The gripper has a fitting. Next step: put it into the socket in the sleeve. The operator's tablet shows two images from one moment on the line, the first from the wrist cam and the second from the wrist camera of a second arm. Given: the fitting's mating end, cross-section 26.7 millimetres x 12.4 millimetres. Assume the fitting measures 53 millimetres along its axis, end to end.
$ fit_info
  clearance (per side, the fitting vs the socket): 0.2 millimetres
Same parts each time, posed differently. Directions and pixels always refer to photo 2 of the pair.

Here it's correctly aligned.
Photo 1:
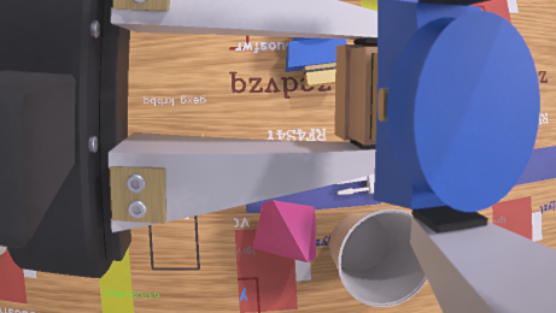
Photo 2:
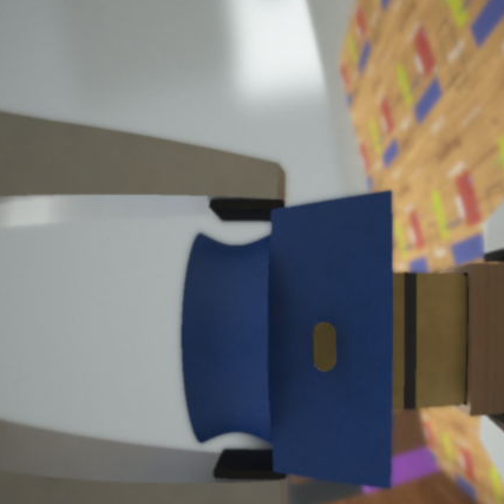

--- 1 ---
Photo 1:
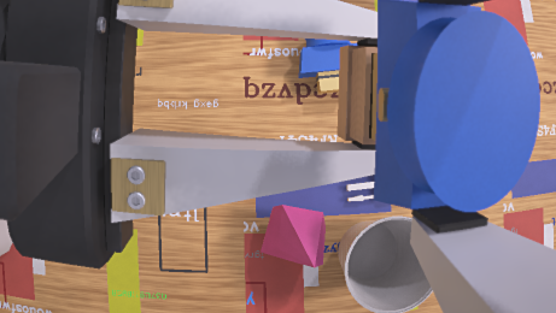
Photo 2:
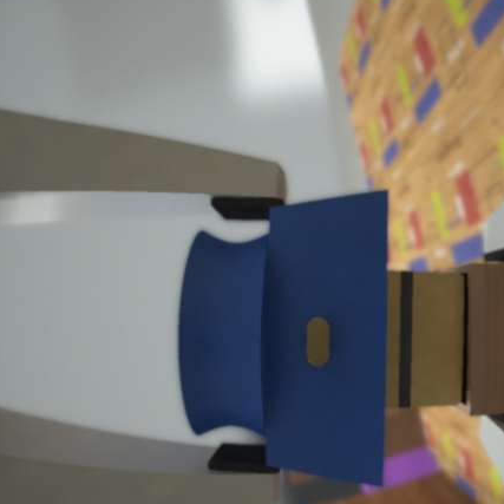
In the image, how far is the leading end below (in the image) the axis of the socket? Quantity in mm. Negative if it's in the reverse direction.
0.1

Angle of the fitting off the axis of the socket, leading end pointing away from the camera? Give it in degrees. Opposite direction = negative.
-3

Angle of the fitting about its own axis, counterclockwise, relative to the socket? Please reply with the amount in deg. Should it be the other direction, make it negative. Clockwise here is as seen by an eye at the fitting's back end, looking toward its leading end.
1

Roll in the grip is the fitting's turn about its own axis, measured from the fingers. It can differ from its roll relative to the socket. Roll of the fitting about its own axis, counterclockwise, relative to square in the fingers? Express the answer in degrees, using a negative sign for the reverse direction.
0

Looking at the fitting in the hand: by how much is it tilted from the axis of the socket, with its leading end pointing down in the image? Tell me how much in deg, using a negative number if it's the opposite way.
1
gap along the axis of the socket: 0.7 mm

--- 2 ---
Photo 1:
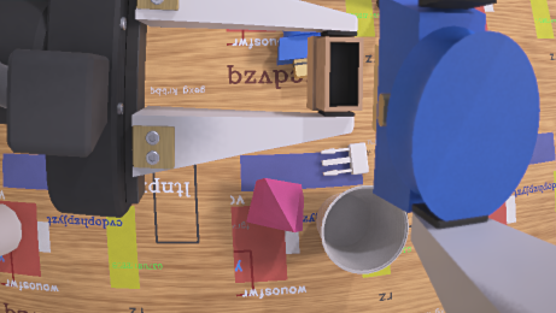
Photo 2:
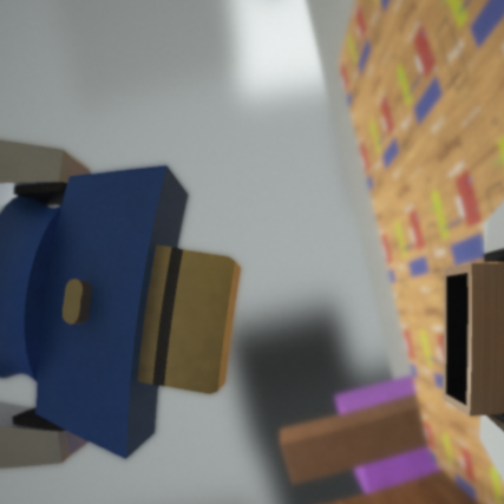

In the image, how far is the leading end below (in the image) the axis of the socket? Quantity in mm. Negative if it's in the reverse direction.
-2.7

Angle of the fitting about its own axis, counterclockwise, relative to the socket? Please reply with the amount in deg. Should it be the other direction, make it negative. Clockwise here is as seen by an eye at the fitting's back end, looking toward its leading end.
2

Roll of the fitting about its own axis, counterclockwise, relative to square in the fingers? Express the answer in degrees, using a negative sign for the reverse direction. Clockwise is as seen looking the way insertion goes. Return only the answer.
2

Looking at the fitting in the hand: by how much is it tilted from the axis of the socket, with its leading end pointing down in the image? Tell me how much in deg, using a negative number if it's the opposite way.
8
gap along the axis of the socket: 47.2 mm

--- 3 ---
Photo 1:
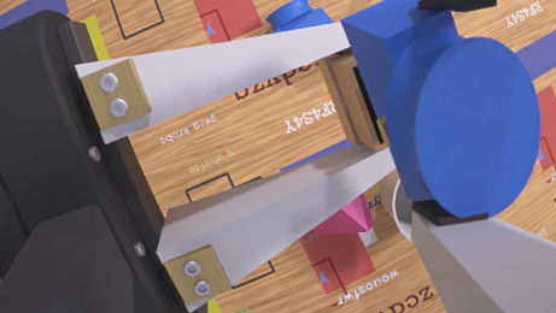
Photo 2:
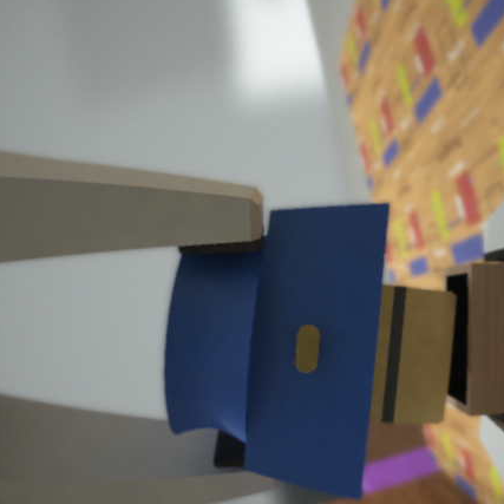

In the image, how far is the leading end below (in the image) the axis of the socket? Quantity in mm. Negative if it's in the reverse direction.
3.9

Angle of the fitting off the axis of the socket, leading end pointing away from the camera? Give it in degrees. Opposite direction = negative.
1

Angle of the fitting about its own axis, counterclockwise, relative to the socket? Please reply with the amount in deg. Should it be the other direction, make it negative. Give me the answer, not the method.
3

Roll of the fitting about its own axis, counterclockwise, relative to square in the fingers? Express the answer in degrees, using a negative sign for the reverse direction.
25

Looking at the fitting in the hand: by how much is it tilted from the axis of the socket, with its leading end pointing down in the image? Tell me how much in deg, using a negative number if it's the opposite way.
6
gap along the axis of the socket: 3.3 mm
